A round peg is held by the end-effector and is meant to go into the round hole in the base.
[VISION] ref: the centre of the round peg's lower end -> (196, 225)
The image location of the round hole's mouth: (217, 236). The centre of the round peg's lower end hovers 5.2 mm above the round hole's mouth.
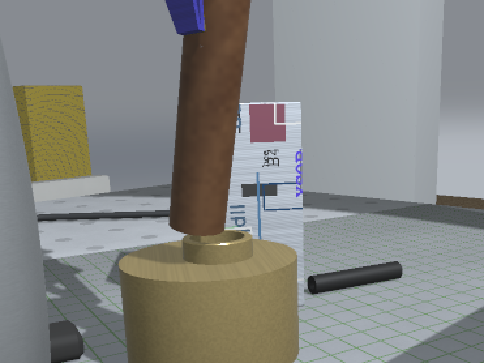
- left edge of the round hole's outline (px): (189, 237)
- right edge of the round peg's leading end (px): (224, 228)
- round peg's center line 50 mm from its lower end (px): (211, 72)
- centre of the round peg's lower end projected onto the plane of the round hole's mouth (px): (197, 240)
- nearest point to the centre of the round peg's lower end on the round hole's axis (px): (216, 221)
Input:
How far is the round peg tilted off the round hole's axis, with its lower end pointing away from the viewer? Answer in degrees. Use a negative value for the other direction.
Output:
9
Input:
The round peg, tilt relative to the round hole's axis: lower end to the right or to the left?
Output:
left
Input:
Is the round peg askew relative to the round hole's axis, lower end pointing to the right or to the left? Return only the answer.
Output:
left
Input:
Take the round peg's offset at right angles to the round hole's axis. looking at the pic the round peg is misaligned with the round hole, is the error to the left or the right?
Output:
to the left
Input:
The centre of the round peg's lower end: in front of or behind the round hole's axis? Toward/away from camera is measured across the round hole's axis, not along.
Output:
in front
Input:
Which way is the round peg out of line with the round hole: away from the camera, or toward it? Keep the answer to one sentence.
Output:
It is out of line toward the camera.
